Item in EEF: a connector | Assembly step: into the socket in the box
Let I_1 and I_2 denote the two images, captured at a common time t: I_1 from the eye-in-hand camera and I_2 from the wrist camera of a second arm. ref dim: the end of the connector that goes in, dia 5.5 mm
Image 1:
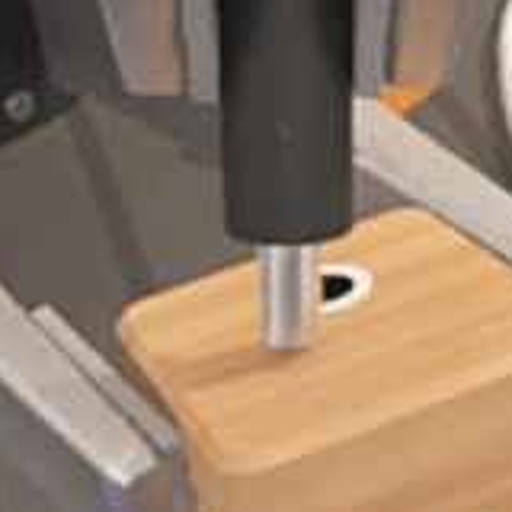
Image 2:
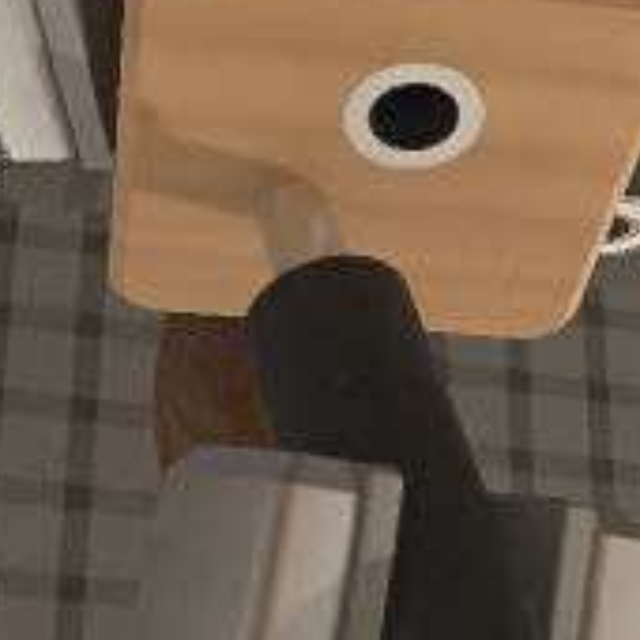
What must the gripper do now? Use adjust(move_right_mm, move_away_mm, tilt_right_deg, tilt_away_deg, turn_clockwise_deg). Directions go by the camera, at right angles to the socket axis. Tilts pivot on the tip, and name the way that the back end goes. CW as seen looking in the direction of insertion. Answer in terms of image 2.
adjust(8.6, -7.1, -13, 2, 0)
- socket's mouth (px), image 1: (324,288)
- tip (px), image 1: (290,344)
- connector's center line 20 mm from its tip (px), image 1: (287,125)
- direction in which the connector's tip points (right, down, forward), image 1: [0.03, 0.93, 0.37]
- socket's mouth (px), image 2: (413,117)
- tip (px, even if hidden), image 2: (289,205)
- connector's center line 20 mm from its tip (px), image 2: (362,421)
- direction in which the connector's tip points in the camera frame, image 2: [-0.24, -0.77, 0.59]
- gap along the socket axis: 0.6 mm
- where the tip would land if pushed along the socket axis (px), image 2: (289,199)
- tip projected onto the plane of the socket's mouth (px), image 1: (291,350)
